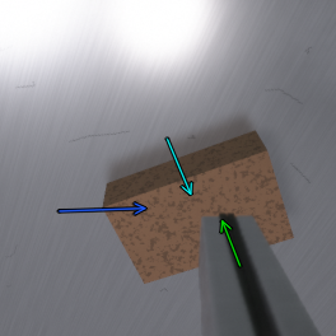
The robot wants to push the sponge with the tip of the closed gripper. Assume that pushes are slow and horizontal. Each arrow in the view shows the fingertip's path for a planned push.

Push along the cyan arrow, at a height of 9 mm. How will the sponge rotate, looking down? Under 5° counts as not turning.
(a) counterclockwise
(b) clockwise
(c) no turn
c
